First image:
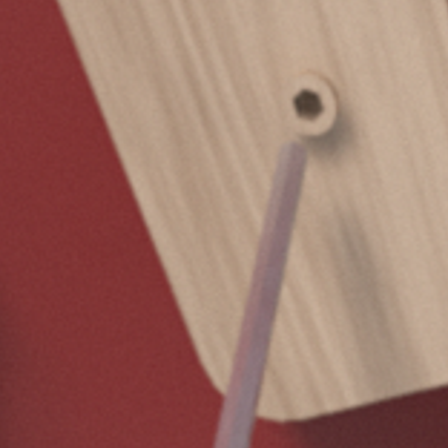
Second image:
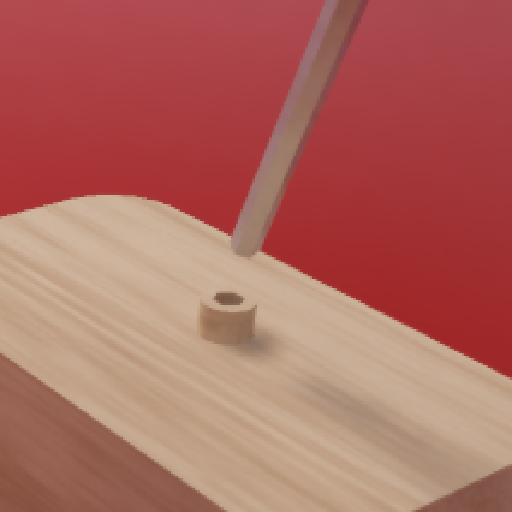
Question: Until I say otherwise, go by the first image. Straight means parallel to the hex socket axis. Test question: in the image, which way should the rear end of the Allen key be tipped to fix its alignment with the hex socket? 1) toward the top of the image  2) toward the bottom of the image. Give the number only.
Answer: 1
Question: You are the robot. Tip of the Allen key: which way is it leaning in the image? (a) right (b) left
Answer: a
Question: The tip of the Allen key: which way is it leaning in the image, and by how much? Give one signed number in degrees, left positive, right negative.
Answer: -6.8°
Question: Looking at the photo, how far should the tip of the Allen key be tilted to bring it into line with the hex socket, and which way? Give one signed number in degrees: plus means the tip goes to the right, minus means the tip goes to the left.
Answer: -6.8°
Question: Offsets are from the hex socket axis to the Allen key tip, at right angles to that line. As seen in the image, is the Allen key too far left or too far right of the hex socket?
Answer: Too far left
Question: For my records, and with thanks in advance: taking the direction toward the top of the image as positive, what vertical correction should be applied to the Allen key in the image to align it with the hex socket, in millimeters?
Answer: +3.7 mm
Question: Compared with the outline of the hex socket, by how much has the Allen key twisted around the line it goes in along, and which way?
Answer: Clockwise, 19.2°.
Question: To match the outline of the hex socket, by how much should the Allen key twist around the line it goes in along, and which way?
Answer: Anticlockwise, 19.2°.
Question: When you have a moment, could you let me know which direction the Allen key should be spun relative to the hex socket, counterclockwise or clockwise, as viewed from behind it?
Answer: Counterclockwise
